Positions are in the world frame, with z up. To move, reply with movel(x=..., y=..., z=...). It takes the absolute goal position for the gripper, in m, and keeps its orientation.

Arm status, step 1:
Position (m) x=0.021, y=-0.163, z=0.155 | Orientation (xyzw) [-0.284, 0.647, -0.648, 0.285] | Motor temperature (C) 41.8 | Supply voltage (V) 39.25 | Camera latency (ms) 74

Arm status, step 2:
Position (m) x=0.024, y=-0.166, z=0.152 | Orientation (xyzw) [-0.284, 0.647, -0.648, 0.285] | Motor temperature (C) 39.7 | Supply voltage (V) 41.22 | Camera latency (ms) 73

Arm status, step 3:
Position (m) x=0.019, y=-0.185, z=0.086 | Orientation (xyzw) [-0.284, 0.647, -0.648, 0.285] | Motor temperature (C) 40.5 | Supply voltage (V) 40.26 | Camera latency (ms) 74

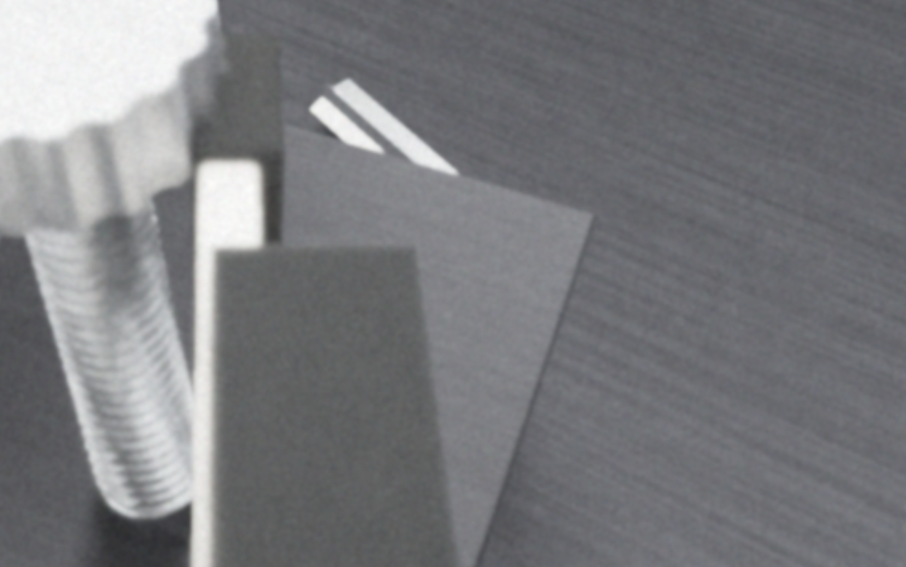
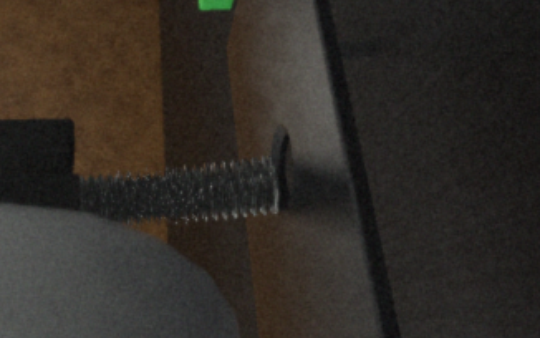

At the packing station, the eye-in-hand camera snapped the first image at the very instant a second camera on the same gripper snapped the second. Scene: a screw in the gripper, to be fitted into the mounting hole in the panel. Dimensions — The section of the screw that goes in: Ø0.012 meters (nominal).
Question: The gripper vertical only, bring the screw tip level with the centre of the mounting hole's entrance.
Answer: movel(x=0.019, y=-0.185, z=0.085)
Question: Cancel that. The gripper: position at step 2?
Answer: x=0.024, y=-0.166, z=0.152
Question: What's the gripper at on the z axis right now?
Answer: 0.086
